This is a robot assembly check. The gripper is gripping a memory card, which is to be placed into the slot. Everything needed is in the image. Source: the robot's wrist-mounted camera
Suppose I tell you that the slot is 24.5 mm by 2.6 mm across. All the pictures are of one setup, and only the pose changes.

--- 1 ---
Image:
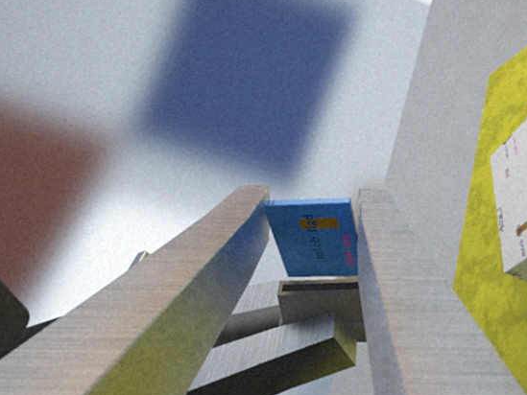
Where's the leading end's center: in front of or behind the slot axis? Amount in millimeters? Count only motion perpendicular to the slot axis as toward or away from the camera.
2 mm behind

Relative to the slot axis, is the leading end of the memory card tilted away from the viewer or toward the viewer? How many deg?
4° away
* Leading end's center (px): [325, 274]
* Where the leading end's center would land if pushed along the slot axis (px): [326, 280]

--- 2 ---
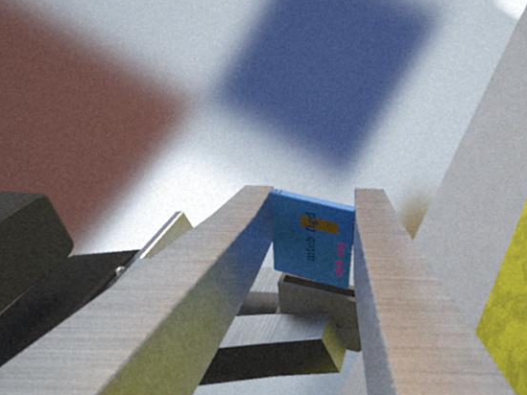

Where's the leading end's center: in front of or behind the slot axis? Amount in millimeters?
1 mm behind

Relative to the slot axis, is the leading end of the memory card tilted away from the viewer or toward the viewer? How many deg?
2° away
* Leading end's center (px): [311, 277]
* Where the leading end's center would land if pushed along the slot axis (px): [311, 284]
